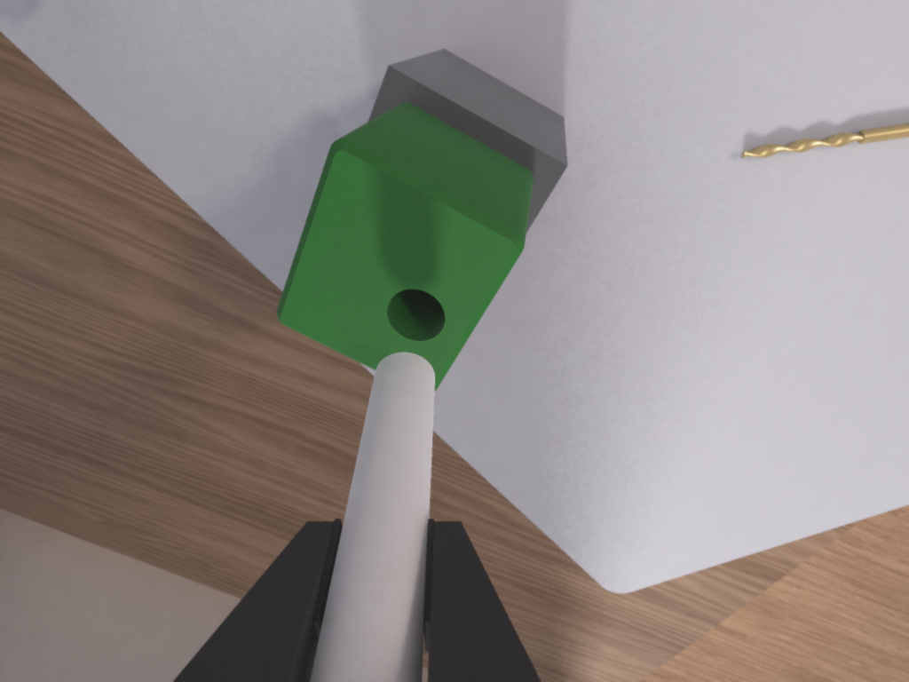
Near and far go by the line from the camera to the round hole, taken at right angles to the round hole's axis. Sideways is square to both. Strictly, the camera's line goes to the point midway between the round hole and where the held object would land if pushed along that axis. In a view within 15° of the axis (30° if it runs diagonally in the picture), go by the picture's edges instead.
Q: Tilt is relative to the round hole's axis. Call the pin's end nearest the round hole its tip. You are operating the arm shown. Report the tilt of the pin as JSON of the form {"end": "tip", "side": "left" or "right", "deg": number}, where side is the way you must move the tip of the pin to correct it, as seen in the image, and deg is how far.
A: {"end": "tip", "side": "right", "deg": 9}

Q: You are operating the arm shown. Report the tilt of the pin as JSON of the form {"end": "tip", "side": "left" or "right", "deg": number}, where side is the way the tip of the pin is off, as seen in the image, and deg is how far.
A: {"end": "tip", "side": "left", "deg": 9}

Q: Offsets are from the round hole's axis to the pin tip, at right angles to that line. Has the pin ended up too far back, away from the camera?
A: Yes

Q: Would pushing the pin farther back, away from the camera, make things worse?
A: Yes

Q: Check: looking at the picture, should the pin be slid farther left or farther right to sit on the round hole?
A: Farther left
